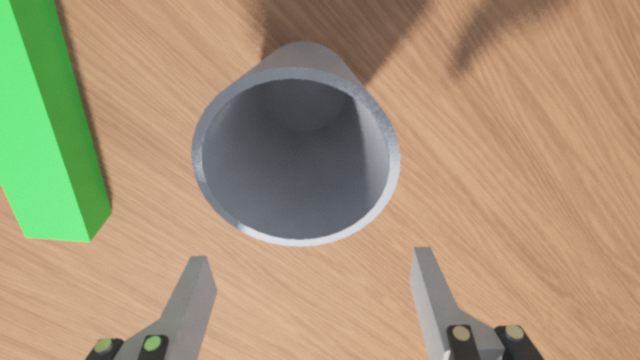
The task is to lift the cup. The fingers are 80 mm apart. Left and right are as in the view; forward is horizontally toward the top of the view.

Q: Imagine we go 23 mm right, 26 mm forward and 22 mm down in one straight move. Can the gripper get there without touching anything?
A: No
